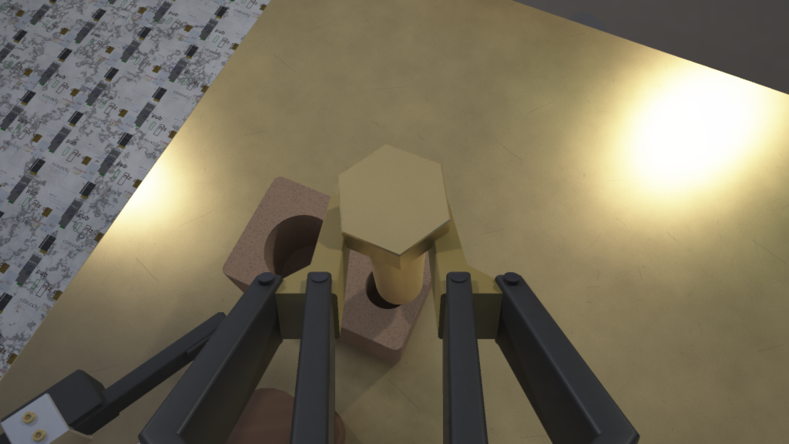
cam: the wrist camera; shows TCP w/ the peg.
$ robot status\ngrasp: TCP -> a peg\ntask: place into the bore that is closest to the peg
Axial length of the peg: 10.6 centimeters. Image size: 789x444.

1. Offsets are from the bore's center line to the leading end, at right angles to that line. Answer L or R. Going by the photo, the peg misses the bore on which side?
R
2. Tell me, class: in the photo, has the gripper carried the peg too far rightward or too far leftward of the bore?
It has carried it too far rightward.
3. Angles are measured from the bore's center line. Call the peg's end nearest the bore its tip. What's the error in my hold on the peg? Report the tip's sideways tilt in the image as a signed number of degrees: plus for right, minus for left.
2°
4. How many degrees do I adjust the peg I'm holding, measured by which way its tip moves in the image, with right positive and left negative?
-2°
